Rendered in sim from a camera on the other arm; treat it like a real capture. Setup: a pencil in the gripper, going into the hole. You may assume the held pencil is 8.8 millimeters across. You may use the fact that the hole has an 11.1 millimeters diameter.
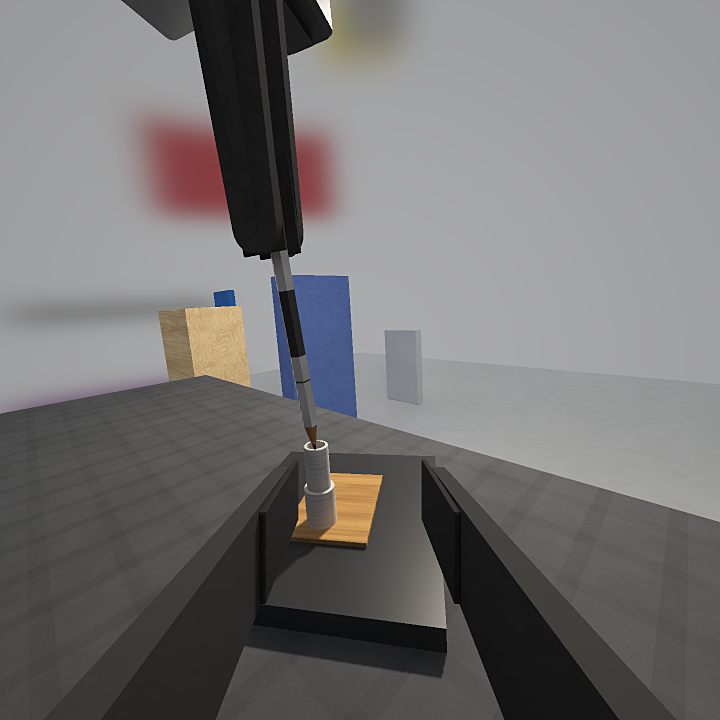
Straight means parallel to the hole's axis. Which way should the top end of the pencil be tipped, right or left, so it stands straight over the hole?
It should be tipped right.
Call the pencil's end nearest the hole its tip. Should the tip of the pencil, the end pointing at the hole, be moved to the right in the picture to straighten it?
No
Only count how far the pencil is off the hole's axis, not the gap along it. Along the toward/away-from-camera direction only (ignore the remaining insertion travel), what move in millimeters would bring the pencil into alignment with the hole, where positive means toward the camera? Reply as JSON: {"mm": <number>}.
{"mm": -6.7}
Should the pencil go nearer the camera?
No
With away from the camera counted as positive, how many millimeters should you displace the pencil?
6.7 mm
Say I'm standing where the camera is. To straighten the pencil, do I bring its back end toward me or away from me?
Away
